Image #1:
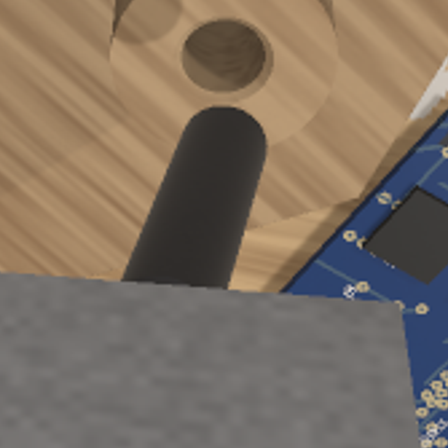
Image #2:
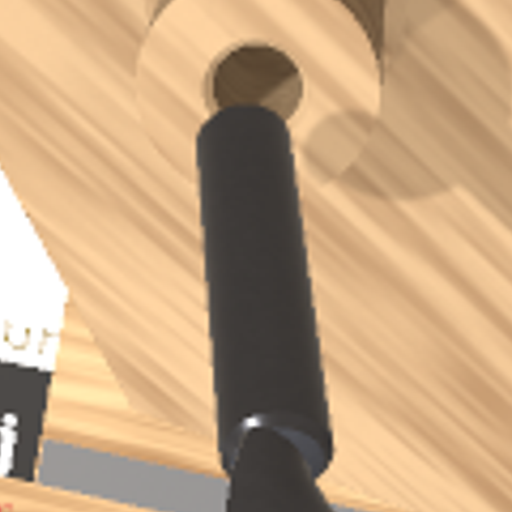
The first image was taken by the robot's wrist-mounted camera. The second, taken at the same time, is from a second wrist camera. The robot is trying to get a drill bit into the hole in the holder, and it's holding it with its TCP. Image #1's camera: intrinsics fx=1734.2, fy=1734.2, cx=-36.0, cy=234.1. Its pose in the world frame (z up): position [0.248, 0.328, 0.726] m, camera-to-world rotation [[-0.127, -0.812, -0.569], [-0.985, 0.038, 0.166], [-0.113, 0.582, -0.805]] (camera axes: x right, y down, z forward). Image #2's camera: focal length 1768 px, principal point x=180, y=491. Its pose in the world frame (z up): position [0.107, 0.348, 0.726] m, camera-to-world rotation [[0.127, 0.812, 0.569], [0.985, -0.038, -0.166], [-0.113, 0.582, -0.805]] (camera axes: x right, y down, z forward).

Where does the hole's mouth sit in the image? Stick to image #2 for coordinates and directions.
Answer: x=256, y=91

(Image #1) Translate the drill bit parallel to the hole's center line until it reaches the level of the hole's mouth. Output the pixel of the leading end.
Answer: x=223, y=72

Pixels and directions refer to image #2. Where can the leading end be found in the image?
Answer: x=242, y=138

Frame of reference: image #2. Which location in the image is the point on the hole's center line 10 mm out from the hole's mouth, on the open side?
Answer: x=247, y=140

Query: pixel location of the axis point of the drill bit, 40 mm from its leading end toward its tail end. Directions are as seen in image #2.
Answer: x=282, y=505

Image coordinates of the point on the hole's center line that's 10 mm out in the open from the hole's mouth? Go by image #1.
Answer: x=223, y=117

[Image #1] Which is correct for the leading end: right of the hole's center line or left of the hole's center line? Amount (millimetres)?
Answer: right, 0.1 mm

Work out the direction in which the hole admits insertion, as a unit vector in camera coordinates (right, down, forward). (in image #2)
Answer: [0.11, -0.58, 0.81]

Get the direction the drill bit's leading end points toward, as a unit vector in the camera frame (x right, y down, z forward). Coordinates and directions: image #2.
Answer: [-0.04, -0.72, 0.69]

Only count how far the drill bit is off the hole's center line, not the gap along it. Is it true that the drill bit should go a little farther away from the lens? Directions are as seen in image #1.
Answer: No

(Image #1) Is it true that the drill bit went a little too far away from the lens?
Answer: Yes

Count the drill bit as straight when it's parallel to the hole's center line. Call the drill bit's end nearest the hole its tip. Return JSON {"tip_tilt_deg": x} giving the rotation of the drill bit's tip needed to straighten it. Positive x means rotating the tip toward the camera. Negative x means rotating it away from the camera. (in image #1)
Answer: {"tip_tilt_deg": 11}

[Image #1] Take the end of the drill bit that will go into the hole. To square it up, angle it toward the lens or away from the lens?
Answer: Toward the lens

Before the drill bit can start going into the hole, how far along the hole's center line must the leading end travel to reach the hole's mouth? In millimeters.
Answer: 12.3 mm

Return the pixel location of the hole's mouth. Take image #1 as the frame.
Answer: x=223, y=61

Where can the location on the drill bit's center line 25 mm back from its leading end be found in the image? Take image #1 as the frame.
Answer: x=182, y=262

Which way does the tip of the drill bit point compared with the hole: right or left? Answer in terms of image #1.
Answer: Right

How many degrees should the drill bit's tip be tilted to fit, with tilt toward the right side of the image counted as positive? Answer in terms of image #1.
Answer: -8°

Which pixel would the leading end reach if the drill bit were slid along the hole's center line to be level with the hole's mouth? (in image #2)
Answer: x=255, y=77

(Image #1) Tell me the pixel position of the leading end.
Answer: x=224, y=143

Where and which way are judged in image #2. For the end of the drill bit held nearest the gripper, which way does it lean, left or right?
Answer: right

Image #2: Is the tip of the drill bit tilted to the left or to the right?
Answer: The tip is tilted to the left.
